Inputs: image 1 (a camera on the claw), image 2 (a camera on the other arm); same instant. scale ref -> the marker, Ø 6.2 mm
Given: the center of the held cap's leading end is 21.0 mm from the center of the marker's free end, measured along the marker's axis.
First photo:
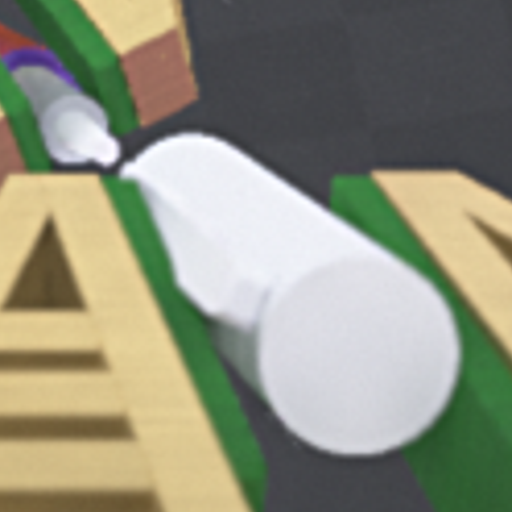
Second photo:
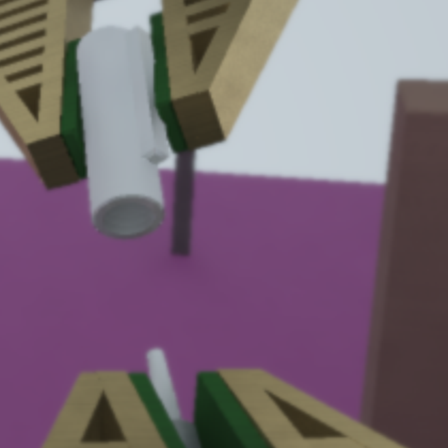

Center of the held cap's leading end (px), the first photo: (189, 207)
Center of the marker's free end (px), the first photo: (106, 151)
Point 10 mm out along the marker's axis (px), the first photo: (143, 176)
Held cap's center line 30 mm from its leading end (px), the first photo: (334, 334)
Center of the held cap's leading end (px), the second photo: (128, 219)
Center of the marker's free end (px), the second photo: (155, 353)
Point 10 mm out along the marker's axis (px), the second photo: (141, 285)
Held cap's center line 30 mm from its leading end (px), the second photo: (110, 65)
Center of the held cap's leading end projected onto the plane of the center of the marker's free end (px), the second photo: (155, 352)
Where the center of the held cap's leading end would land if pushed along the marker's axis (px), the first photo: (105, 150)
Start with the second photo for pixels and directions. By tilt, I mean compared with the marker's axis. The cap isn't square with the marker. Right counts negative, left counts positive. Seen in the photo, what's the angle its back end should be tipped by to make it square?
4°
